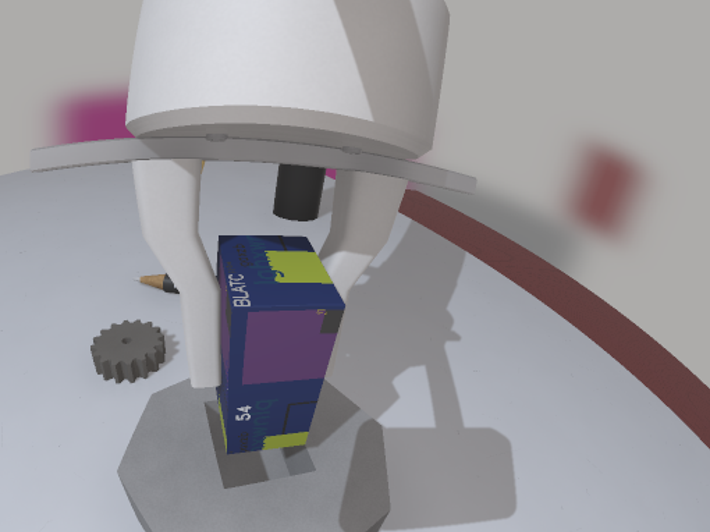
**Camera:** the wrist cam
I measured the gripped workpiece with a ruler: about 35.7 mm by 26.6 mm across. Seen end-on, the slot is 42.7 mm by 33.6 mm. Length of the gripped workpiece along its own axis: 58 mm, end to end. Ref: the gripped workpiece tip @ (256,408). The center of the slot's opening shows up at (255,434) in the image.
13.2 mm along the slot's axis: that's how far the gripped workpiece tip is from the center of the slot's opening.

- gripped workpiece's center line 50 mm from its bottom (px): (271,290)
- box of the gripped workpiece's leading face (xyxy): [213, 370, 305, 454]
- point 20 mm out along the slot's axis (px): (257,396)
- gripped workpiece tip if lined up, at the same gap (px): (257,410)

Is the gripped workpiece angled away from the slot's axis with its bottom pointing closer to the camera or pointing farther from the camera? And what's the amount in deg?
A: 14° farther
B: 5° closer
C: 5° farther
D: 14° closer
C

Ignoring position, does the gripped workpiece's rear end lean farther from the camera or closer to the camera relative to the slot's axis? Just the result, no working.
closer

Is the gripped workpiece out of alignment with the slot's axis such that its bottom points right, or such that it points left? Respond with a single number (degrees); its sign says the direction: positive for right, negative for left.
-2

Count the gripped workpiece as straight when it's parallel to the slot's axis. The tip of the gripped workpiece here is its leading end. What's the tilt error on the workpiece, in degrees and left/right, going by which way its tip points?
2° left

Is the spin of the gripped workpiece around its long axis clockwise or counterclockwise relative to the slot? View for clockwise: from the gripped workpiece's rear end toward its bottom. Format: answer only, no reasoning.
clockwise

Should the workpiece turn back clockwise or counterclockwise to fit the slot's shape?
counterclockwise

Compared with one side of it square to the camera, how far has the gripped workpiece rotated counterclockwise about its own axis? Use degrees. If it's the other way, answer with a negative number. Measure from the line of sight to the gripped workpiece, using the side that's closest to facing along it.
16
